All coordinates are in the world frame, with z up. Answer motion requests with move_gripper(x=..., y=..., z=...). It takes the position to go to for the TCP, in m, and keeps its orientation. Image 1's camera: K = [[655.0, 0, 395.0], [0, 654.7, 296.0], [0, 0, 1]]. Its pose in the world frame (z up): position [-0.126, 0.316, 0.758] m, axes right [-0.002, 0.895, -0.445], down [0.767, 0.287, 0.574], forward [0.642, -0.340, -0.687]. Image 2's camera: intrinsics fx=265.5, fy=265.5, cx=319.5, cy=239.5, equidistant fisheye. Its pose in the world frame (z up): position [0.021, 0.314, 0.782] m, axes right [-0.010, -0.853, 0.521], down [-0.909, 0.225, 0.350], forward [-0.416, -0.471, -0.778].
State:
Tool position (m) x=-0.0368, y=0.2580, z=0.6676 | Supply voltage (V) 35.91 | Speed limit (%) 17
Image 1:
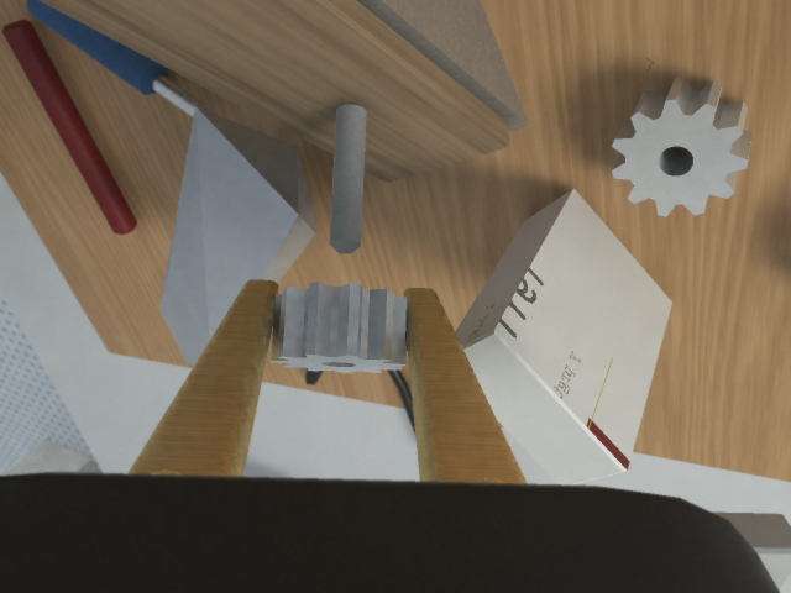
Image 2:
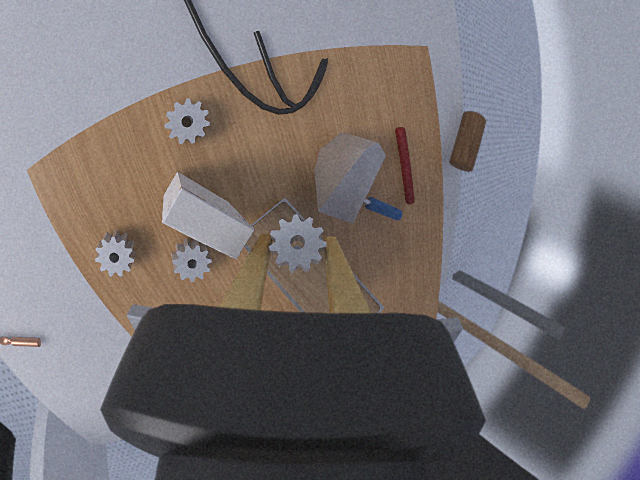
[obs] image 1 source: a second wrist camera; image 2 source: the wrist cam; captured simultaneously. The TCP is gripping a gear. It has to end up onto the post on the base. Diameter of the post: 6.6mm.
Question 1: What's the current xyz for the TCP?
x=-0.0368, y=0.2580, z=0.6676
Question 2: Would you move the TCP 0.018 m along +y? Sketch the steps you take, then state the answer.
Now at x=-0.0368, y=0.2580, z=0.6676
Move by x=0.0000, y=0.0180, z=0.0000
x: -0.0368 + 0.0000 = -0.0368
y: 0.2580 + 0.0180 = 0.2760
z: 0.6676 + 0.0000 = 0.6676
Final answer: move_gripper(x=-0.0368, y=0.2760, z=0.6676)
